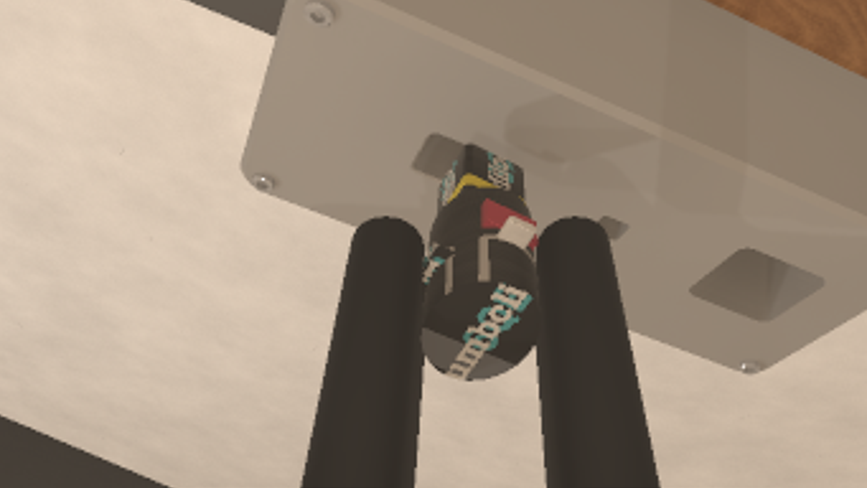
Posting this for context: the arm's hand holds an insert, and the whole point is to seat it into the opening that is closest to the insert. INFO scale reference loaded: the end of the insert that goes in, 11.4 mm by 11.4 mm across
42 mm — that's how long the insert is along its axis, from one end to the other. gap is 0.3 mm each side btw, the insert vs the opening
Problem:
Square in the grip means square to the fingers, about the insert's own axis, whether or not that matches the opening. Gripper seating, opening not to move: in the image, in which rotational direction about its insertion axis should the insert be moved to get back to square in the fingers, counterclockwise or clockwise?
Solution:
Counterclockwise
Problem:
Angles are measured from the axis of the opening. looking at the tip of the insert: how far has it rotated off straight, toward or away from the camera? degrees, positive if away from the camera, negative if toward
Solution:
+20.5°
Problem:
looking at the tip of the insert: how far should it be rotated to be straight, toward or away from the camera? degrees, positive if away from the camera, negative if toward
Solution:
-20.5°
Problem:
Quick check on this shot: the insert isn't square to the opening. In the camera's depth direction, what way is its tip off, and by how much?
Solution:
Away from the camera, 20.5°
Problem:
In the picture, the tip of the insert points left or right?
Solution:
left
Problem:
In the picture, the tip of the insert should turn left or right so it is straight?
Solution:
right
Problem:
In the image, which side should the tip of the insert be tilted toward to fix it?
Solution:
Right
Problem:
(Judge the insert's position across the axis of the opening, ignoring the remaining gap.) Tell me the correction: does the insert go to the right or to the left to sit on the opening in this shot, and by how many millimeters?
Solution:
To the left, 6 millimeters
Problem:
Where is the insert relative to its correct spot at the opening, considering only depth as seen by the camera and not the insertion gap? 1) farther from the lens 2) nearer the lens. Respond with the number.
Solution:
2
